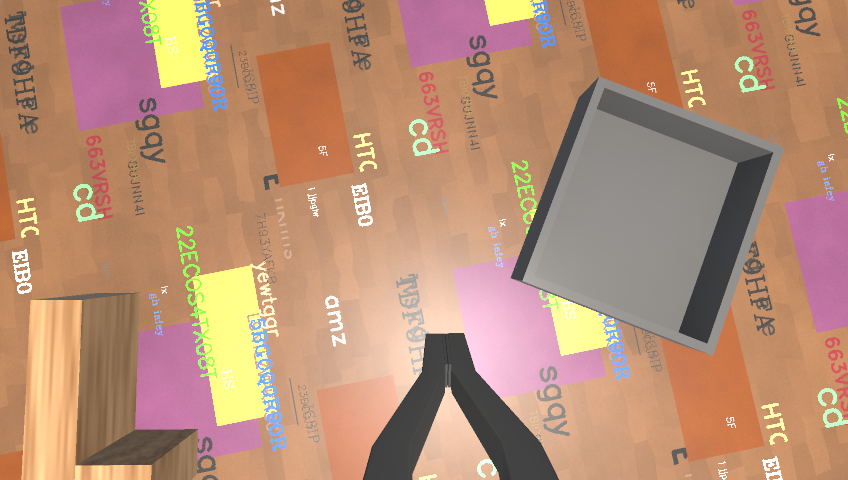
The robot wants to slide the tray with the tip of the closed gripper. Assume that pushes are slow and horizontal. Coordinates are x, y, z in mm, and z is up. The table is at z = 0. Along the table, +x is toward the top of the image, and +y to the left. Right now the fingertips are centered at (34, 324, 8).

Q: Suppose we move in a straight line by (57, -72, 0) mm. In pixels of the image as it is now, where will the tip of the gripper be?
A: (594, 224)

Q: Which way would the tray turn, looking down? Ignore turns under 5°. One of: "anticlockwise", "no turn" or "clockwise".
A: clockwise

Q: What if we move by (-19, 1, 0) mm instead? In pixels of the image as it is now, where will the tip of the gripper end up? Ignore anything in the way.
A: (442, 385)

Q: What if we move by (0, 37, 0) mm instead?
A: (365, 344)

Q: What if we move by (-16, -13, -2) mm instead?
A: (472, 376)

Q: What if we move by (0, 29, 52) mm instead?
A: (364, 382)
